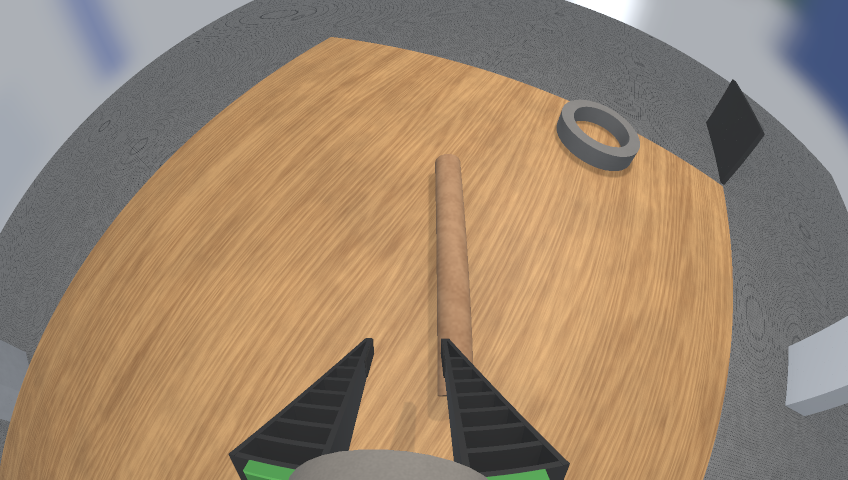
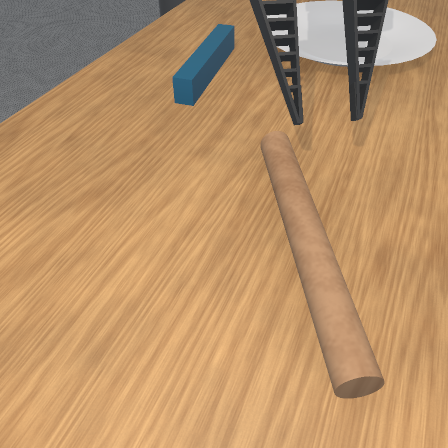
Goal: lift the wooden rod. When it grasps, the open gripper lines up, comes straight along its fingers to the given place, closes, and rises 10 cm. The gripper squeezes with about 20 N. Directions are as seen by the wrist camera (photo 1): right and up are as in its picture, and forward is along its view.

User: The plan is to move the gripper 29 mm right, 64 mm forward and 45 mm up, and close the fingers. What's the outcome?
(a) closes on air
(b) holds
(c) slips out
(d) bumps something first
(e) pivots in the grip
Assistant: b

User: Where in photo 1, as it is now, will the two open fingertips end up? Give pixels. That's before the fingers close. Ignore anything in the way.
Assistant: (423, 261) and (474, 260)
